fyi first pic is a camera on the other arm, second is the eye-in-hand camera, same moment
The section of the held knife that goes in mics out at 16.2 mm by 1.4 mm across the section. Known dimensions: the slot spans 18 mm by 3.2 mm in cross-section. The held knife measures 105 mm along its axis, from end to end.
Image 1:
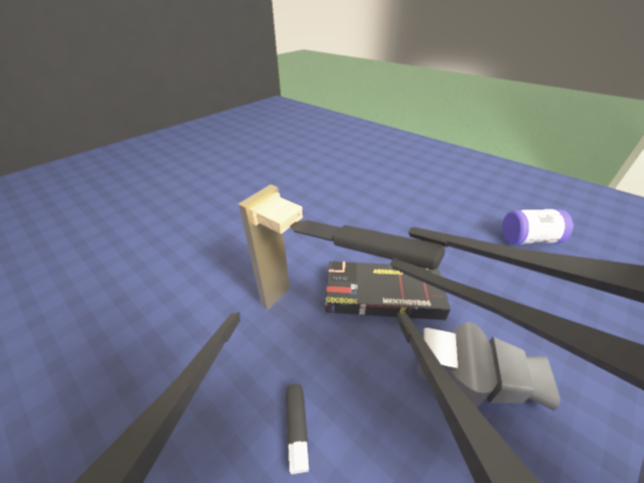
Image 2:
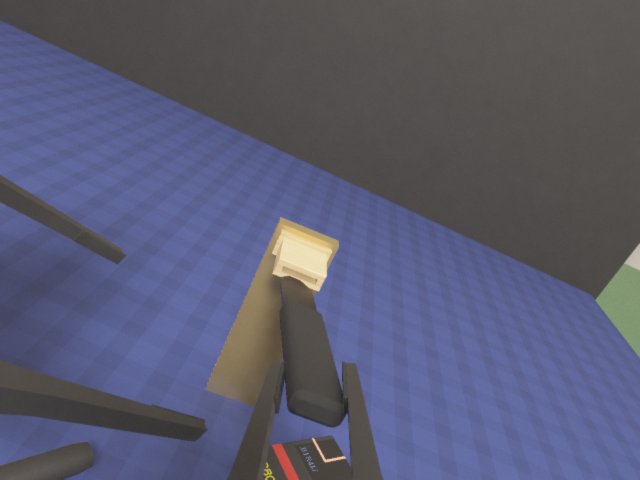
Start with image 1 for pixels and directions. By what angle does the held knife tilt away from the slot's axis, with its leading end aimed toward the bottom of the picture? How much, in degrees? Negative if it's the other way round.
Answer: 10
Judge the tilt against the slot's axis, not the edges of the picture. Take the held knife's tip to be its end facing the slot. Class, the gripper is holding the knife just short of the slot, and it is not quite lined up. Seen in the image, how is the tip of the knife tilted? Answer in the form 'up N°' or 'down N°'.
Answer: down 10°
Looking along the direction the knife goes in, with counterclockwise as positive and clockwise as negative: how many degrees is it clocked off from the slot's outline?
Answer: -4°
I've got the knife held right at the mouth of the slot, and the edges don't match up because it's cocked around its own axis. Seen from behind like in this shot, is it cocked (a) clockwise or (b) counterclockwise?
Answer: a
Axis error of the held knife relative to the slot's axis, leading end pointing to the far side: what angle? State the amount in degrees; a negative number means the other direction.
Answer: 5
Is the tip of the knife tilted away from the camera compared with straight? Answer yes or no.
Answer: yes
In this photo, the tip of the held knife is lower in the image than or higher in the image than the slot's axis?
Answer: lower
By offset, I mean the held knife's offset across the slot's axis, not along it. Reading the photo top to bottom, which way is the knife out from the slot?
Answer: Toward the bottom
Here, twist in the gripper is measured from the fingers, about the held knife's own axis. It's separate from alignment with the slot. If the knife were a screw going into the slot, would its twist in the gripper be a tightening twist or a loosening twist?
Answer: It would be a tightening twist of 28 degrees.
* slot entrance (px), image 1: (291, 220)
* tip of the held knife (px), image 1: (292, 223)
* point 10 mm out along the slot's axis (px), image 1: (302, 225)
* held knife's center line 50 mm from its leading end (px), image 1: (352, 237)
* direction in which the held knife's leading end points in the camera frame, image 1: [-0.83, -0.21, 0.52]
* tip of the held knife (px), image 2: (294, 278)
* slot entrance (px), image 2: (299, 275)
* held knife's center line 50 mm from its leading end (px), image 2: (302, 325)
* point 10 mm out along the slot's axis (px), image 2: (298, 285)
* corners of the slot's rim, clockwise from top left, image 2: (283, 265), (317, 279), (315, 284), (280, 271)
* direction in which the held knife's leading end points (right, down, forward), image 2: [-0.11, -0.30, 0.95]
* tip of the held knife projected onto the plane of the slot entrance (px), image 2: (294, 276)
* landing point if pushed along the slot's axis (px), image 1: (290, 223)
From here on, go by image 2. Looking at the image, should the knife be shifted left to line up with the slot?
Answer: No
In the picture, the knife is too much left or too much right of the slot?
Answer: Too much left
